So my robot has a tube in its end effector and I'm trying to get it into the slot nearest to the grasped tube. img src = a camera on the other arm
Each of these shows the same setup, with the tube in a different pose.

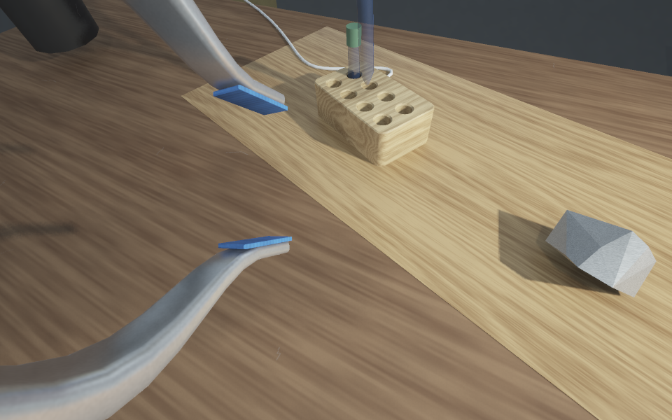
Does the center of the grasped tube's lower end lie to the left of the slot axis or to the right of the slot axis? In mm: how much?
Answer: 1.4 mm right
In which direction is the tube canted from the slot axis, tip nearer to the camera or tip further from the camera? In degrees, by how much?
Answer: 7° nearer
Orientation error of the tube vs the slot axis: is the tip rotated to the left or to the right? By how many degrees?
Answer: 3° right

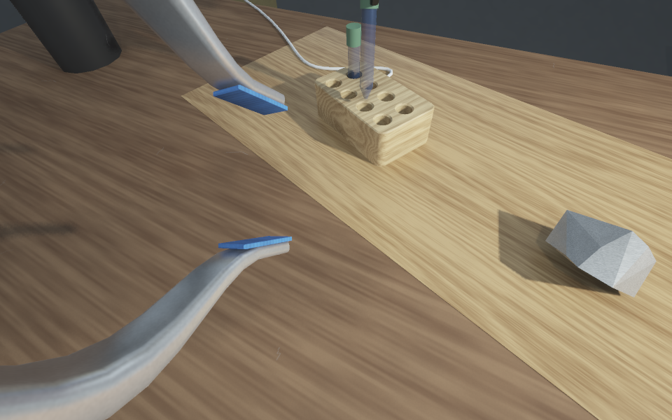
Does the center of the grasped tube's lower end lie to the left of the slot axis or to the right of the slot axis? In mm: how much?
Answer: 0.7 mm right
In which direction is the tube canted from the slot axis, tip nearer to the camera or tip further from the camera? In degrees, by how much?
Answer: 18° nearer
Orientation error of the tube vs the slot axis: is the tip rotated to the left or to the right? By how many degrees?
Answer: 1° left

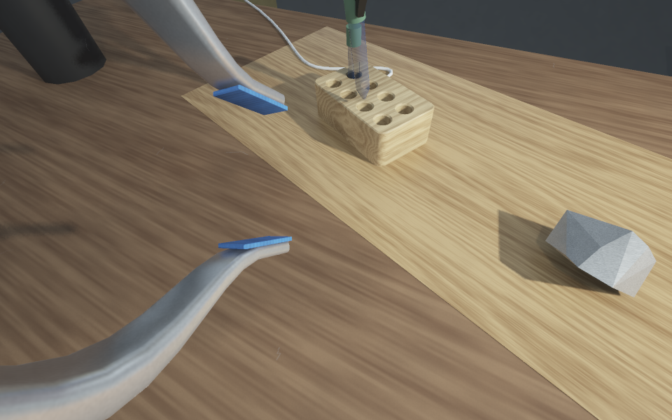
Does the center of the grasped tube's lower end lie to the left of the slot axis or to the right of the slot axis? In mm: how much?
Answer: 0.8 mm left
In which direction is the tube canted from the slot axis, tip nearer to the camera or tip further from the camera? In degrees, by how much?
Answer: 4° further
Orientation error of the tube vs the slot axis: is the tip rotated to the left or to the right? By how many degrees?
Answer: 6° right
